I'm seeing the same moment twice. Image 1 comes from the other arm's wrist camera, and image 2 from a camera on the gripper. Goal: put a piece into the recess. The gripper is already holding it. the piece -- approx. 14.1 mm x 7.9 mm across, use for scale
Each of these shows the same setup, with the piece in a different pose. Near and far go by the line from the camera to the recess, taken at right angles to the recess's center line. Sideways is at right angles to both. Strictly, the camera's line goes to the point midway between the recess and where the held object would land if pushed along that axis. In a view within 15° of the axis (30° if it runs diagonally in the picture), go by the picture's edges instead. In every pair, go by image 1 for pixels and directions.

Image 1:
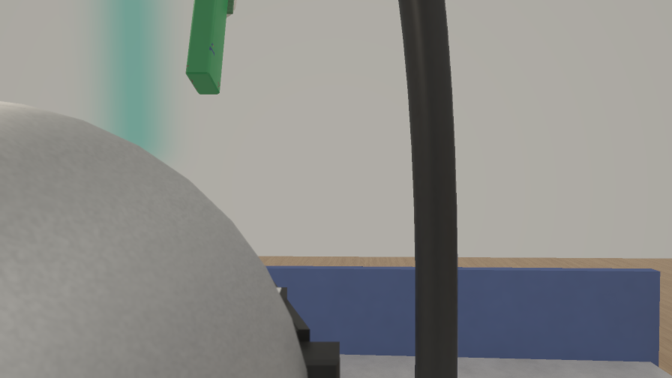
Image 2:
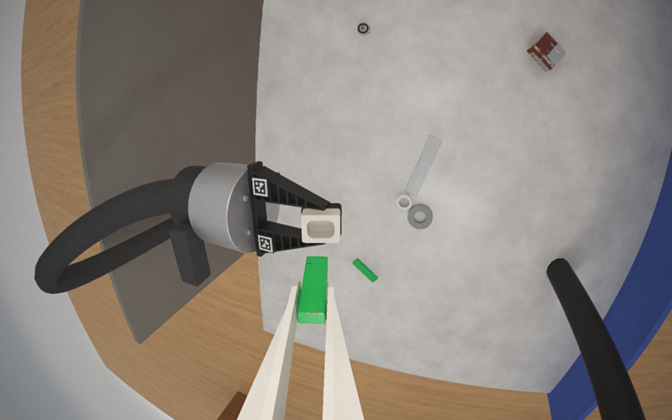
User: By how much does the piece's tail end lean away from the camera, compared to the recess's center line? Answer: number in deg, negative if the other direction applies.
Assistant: 0
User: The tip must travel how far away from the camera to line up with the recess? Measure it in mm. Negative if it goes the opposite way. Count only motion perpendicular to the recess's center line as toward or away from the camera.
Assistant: 0.0
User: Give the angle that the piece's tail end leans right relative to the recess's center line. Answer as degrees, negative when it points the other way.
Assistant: 0
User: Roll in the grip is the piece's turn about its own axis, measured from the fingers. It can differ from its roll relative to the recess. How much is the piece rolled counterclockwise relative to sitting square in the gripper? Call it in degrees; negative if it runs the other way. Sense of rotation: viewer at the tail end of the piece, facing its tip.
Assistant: 0
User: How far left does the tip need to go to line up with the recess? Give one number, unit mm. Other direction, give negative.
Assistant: 0.0
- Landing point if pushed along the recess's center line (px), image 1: (189, 221)
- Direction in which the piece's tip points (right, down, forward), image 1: [0.00, 0.96, -0.28]

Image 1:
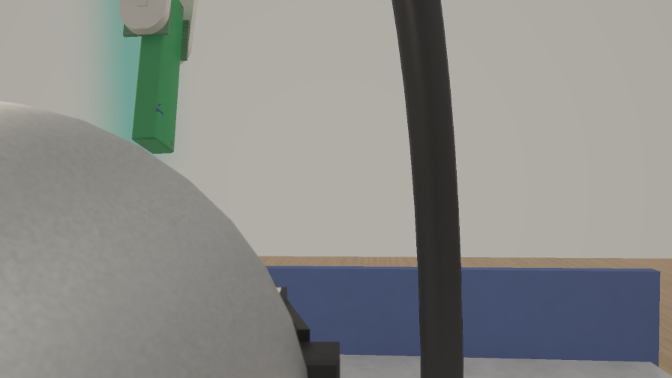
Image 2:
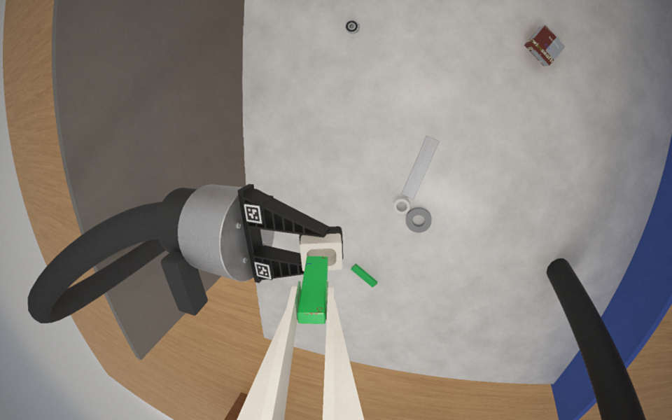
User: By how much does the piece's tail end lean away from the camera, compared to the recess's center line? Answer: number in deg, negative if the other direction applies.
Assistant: -2
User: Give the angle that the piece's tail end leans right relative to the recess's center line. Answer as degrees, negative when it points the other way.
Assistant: -3
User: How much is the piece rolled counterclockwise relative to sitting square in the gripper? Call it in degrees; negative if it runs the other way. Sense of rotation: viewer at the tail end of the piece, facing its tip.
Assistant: 0
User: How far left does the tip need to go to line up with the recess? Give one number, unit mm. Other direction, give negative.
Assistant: -12.8
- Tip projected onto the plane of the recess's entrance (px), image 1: (143, 220)
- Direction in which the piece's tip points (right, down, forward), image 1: [0.03, 0.97, -0.24]
